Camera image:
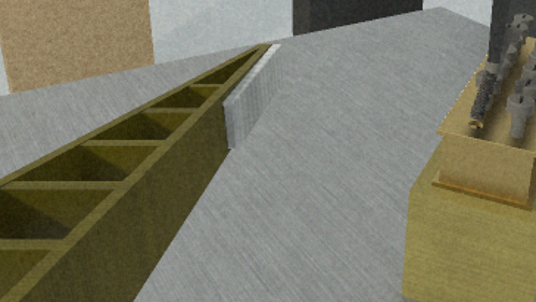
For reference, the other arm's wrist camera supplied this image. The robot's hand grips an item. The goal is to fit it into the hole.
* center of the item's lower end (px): (475, 117)
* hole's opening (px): (475, 124)
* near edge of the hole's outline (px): (475, 128)
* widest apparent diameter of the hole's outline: 15 px
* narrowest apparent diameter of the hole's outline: 8 px
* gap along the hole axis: 5 mm
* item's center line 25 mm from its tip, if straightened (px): (480, 77)
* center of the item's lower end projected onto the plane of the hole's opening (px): (474, 125)

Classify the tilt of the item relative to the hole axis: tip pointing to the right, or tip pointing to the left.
left

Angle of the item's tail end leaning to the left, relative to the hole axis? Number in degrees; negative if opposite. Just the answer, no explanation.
-13

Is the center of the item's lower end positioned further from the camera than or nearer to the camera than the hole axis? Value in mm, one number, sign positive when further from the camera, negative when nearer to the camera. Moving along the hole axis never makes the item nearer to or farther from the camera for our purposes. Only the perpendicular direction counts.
-1

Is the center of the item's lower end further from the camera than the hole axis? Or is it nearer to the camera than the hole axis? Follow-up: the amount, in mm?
1 mm nearer

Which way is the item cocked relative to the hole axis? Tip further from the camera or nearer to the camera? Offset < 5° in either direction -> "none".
nearer

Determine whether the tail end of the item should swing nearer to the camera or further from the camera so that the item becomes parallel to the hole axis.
nearer
